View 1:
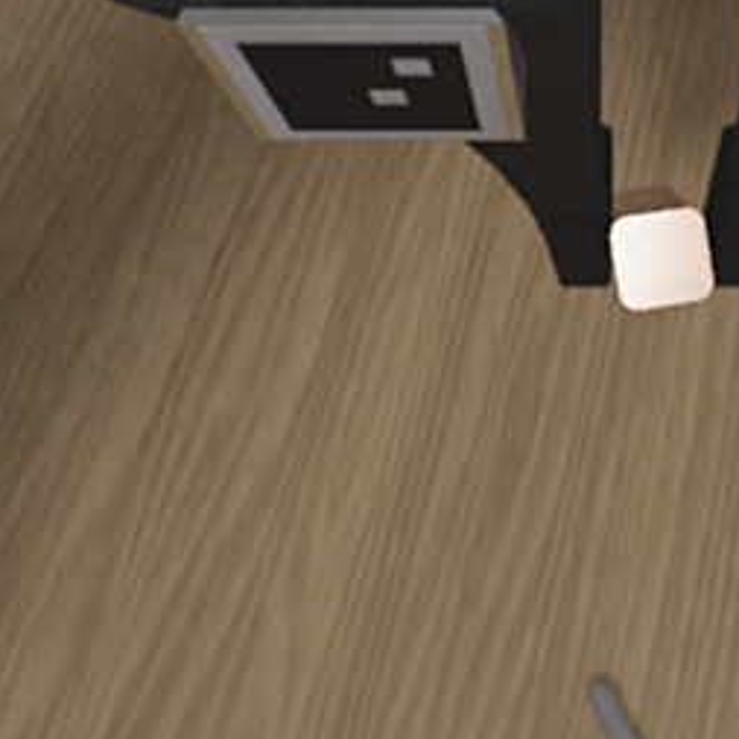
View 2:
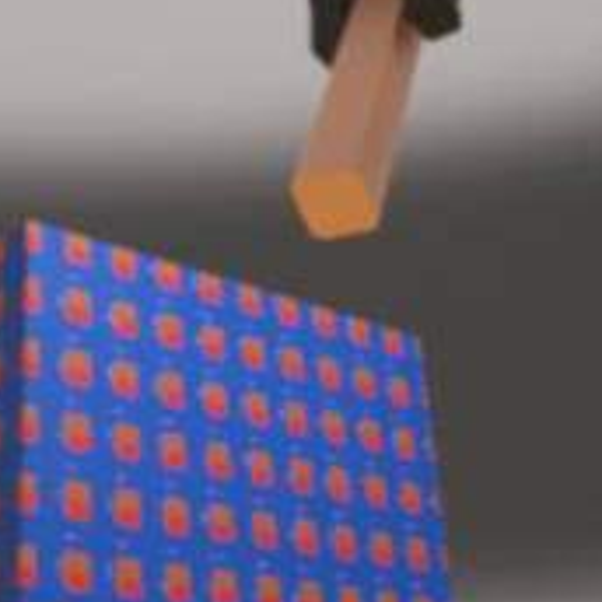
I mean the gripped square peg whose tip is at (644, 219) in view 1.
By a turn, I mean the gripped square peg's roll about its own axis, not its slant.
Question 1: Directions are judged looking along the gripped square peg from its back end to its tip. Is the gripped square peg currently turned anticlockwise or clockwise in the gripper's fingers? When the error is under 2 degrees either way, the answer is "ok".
Anticlockwise

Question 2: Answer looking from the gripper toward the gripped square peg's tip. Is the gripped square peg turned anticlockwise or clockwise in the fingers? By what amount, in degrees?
Anticlockwise, 9 degrees

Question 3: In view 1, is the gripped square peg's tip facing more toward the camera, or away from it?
Away

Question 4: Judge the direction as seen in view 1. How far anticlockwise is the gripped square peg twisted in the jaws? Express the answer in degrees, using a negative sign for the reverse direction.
9
